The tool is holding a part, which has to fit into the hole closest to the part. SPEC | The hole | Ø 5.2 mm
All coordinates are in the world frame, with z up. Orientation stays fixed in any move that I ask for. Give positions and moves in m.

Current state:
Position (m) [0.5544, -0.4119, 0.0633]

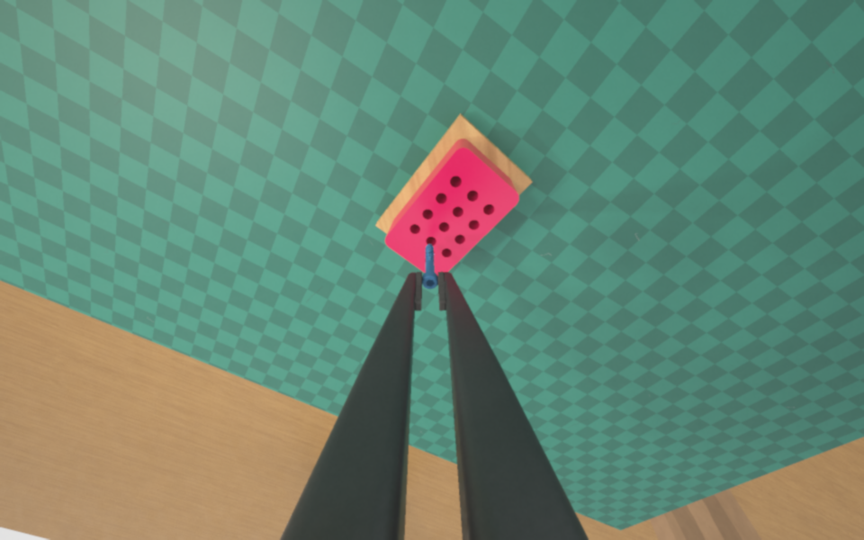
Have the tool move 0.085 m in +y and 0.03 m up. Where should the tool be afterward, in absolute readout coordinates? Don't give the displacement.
[0.5544, -0.3269, 0.0933]
